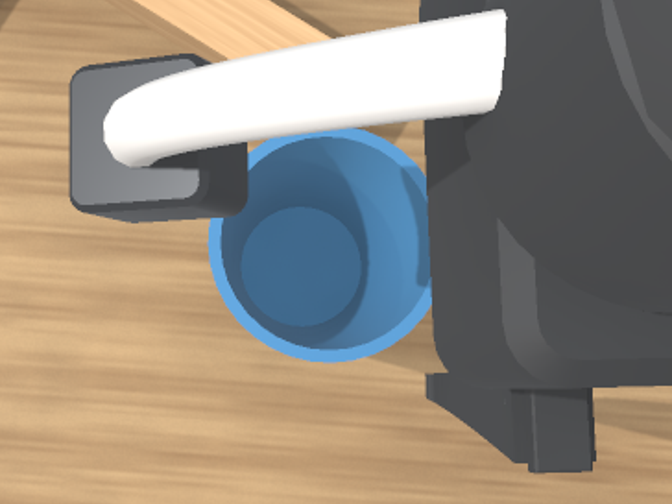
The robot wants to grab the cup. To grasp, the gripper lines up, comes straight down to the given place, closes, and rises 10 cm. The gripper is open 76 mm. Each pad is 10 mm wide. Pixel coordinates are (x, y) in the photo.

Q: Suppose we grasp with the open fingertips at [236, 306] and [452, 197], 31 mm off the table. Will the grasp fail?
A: Yes.
